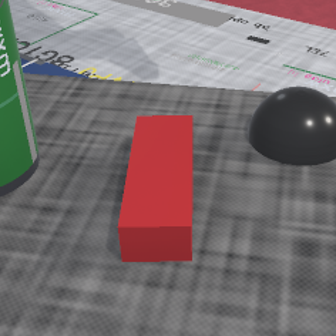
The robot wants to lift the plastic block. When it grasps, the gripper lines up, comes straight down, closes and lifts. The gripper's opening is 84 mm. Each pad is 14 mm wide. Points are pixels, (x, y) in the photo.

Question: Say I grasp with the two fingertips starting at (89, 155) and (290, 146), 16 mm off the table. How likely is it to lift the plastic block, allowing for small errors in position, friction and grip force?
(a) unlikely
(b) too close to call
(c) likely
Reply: b
